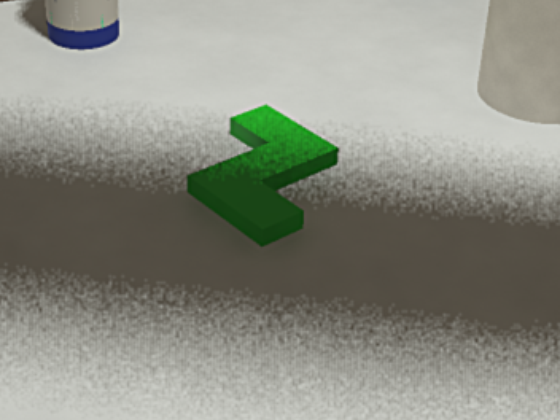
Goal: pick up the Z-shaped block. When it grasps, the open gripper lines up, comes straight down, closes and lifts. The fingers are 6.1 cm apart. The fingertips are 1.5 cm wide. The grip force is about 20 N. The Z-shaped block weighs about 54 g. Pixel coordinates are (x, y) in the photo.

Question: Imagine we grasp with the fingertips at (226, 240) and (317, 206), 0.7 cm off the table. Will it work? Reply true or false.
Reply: true
